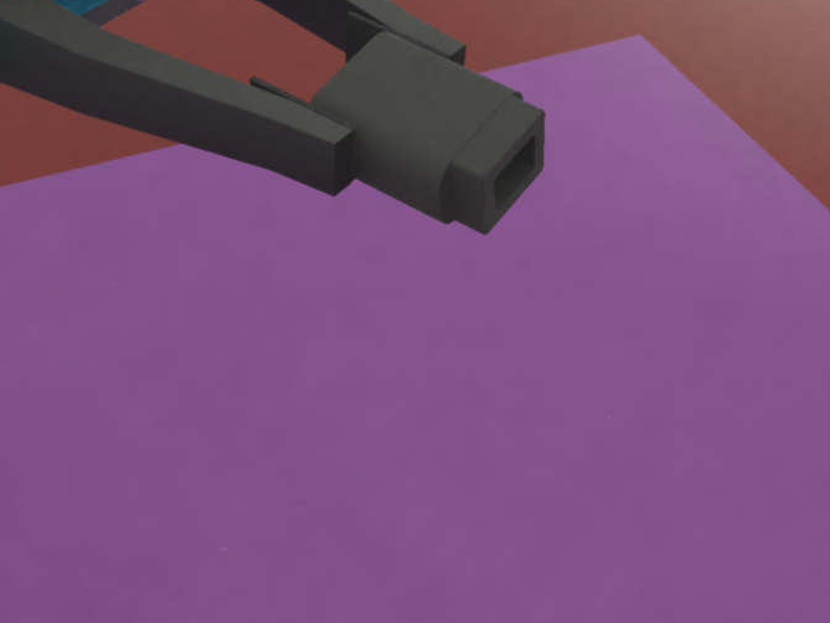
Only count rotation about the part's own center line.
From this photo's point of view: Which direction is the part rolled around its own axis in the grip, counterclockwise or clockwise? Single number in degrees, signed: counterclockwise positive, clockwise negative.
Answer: 11
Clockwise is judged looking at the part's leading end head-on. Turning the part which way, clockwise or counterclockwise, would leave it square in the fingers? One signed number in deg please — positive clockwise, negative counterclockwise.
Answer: 11
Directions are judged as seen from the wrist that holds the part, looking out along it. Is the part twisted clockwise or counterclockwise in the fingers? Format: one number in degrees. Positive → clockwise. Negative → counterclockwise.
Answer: 11
